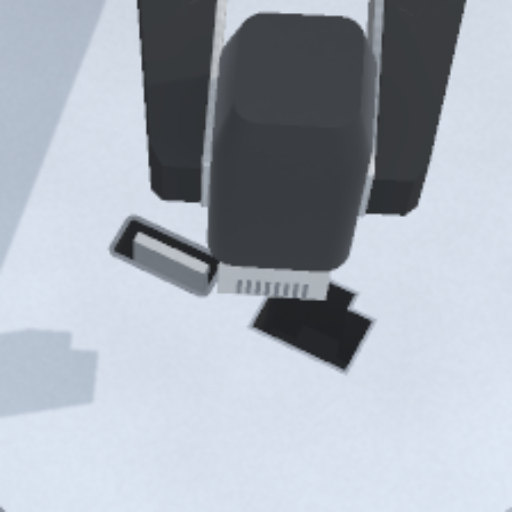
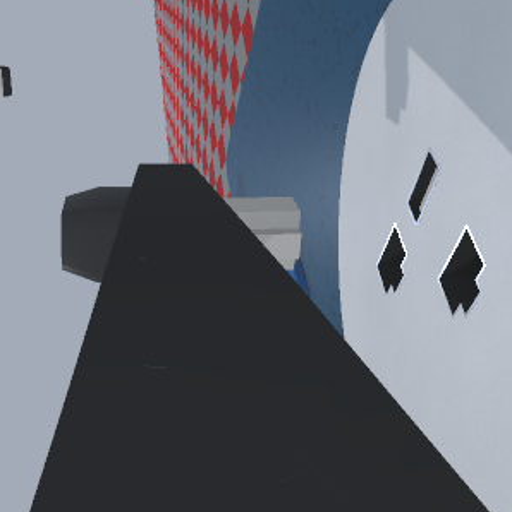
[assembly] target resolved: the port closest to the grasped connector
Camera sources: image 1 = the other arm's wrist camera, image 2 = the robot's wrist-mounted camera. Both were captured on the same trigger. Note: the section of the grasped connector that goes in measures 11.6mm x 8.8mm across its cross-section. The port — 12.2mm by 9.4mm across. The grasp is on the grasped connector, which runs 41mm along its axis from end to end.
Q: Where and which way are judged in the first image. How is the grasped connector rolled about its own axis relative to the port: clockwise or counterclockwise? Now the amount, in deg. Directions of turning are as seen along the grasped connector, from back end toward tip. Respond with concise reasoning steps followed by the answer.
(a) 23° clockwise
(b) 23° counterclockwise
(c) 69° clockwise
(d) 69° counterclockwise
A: Across its tip, its midline runs from (219, 266) to (327, 273)
Matched to the port, that would run from (225, 247) to (321, 292)
So it's rolled about 23° counterclockwise
Answer: b
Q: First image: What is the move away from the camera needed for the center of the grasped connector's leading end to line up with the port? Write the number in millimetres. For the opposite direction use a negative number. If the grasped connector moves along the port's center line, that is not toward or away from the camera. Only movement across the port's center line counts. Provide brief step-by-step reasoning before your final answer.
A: The first image: tip at (272, 269), port at (311, 323)
The second image: tip at (294, 233), port at (391, 260)
Let g be the gap along the axis, d the offset away from the first image's camera, and s the offset to the right in the first image
s ≈ -5.3 mm
In the first image it looks 5.0 mm out along the axis: 0.41 g + 0.91 d + 0.03 s = 5.0
In the second image it looks 17.4 mm out along the axis: 0.92 g - 0.33 d + 0.22 s = 17.4
Solving: g = 19.1 mm, d = -2.9 mm
Answer: 2.9
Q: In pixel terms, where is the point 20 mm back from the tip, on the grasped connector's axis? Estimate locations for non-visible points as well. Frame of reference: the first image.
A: (284, 183)
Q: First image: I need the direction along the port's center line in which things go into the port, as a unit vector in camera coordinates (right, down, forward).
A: [0.09, 0.33, 0.94]
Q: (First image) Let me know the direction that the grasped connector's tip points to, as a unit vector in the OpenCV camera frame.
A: [0.09, 0.33, 0.94]
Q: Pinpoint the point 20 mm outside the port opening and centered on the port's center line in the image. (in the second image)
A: (289, 266)
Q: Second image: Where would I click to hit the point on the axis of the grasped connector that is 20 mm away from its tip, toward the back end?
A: (184, 234)
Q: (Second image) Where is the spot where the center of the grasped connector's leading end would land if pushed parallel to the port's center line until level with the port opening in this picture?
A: (391, 228)
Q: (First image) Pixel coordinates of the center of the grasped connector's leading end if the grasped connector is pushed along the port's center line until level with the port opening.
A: (263, 339)
